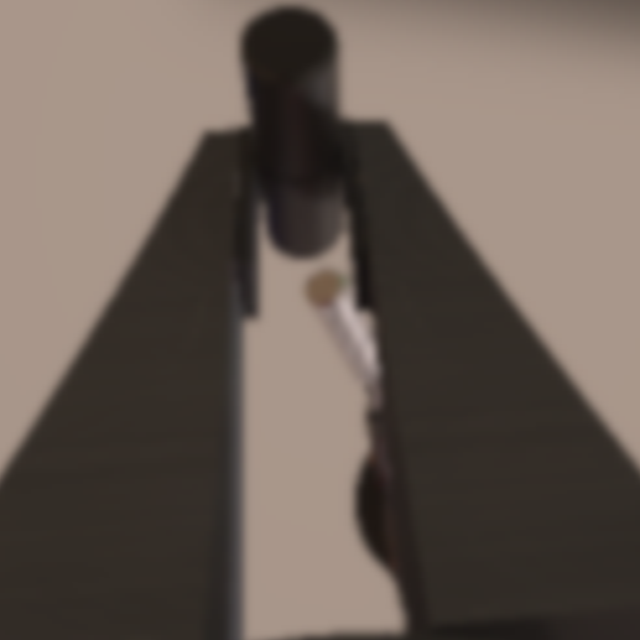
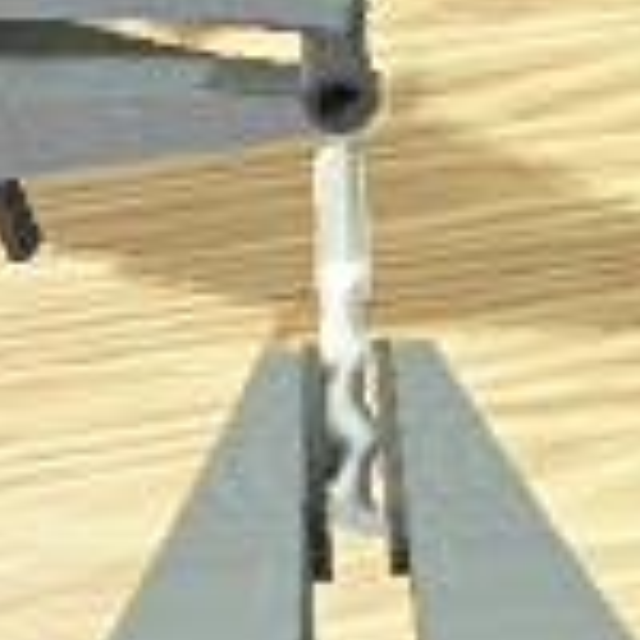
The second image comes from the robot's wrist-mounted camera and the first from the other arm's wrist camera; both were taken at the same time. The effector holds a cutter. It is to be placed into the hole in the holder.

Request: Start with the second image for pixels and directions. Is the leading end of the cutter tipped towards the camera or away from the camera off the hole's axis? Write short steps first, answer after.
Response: Leading end at (338, 164)
50 mm back along its center line: (346, 311)
If it were straight, that would be at (351, 365)
The difference has a component of 49.7 px towards the camera
At about 5.18 px/mm, that's 49.7 / 5.18 = 9.6 mm
Its rear end leans asin(9.6 / 50) = 11° that way, so its leading end points away from the camera
Answer: Away

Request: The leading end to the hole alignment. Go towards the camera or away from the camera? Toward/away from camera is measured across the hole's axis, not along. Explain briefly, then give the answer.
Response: The second image: leading end at (338, 164), hole at (339, 103)
The first image: leading end at (324, 286), hole at (304, 225)
Let g be the gap along the axis, d the offset away from the second image's camera, and s the offset to the right in the second image
s ≈ -0.9 mm
In the second image it looks 10.1 mm out along the axis: 0.54 g + 0.84 d = 10.1
In the first image it looks 2.9 mm across the axis (right is positive): -1.0 d - 0.08 s = 2.9
Solving: g = 23.1 mm, d = -2.8 mm
Answer: Away
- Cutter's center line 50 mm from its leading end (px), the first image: (372, 373)
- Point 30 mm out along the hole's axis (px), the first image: (310, 299)
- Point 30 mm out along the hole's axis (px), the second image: (346, 201)
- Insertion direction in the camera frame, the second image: [-0.11, -0.70, 0.71]
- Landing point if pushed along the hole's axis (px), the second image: (333, 90)
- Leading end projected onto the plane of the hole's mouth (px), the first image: (321, 227)
